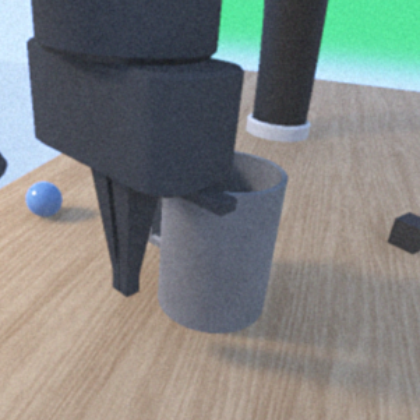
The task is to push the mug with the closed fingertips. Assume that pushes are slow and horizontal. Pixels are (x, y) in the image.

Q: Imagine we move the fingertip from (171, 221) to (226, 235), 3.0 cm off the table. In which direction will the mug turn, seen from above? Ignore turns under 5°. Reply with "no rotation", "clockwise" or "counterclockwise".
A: clockwise
